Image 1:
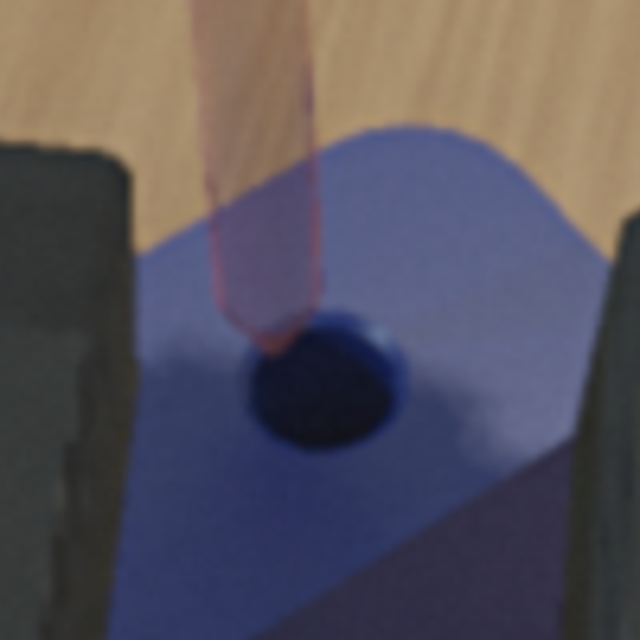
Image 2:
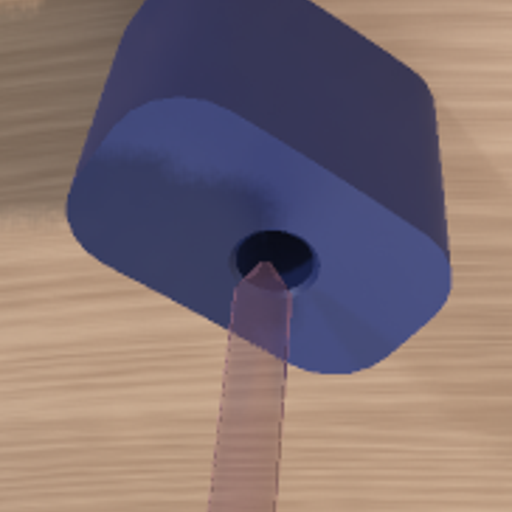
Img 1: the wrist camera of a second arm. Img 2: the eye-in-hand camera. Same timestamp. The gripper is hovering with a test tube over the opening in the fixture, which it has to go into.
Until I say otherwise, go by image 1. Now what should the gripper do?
Move the test tube 0.0039 m right. Then slide it straight in.
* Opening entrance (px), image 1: (323, 380)
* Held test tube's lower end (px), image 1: (272, 343)
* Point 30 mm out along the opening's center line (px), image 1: (313, 155)
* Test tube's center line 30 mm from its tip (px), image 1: (256, 109)
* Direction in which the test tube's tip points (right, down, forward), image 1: [0.01, 0.62, 0.79]
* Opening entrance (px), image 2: (274, 265)
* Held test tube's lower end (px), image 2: (265, 266)
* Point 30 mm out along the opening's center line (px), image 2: (262, 402)
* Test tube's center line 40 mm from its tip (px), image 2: (246, 466)
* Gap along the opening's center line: 0.0051 m
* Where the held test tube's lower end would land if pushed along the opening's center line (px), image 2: (267, 245)
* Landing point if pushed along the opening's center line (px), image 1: (274, 378)
